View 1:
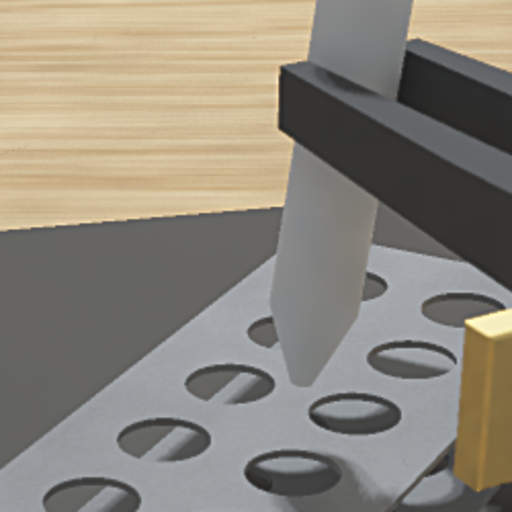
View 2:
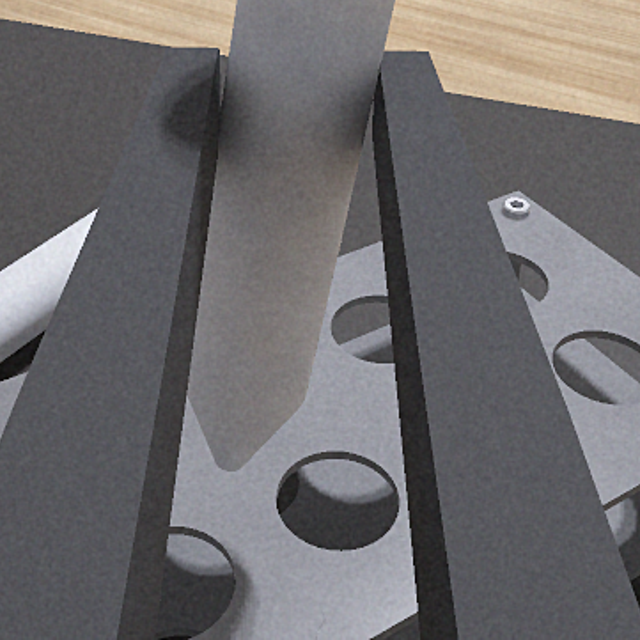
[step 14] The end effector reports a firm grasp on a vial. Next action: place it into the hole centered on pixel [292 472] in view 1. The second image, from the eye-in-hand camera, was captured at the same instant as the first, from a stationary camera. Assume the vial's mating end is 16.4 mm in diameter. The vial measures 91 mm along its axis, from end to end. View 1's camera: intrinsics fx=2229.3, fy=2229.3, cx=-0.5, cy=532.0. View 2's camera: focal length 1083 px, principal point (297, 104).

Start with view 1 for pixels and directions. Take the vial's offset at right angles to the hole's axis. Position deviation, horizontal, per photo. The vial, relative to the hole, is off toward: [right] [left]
Right
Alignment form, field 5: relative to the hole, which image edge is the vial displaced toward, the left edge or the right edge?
Right edge
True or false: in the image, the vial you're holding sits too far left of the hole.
False
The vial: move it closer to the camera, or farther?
Closer
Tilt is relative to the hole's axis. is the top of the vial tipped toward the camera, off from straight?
no
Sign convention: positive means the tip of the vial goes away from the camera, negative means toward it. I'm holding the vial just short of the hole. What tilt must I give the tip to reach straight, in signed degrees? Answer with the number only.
5
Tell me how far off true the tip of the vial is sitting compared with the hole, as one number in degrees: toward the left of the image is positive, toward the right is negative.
7°
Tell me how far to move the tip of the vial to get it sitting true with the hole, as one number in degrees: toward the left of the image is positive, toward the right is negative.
-7°
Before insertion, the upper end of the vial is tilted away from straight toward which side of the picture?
Right
